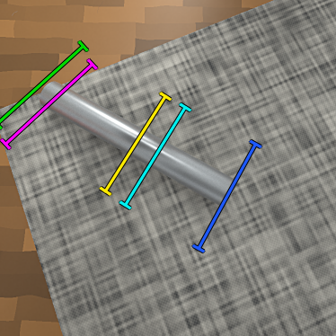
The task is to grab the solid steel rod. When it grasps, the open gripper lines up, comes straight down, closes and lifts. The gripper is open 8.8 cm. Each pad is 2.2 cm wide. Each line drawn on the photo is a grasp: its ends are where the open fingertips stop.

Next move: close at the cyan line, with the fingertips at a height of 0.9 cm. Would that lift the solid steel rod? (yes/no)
yes
